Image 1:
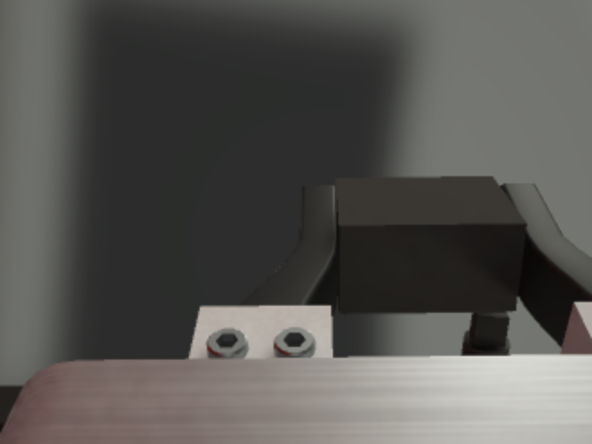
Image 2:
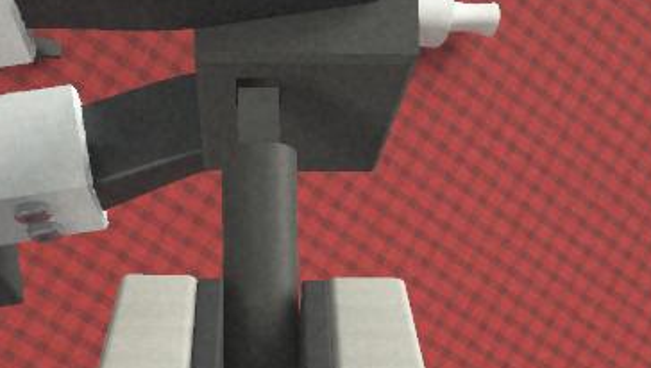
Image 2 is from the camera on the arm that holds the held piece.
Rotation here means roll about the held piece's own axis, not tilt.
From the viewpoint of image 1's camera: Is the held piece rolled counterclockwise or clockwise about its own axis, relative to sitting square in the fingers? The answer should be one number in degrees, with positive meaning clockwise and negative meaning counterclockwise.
0
